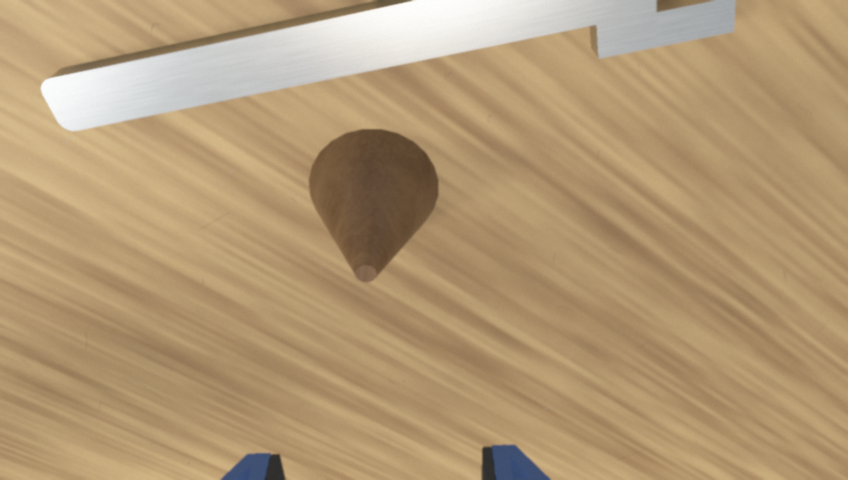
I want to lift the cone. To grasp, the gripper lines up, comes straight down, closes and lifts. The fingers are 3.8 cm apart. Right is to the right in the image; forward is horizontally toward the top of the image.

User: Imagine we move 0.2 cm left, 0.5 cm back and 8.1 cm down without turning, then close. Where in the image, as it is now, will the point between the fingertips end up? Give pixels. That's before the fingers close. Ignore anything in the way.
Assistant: (386, 253)

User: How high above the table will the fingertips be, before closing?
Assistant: 3.3 cm

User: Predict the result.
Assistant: It's held firmly, and lifts cleanly.

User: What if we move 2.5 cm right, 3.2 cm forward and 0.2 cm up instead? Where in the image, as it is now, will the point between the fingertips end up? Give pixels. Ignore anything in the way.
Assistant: (524, 356)

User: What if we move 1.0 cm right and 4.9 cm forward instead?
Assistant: (439, 265)

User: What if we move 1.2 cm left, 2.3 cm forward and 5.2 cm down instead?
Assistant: (339, 225)

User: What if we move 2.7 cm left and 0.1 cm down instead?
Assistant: (244, 468)

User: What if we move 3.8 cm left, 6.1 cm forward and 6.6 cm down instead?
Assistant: (215, 53)
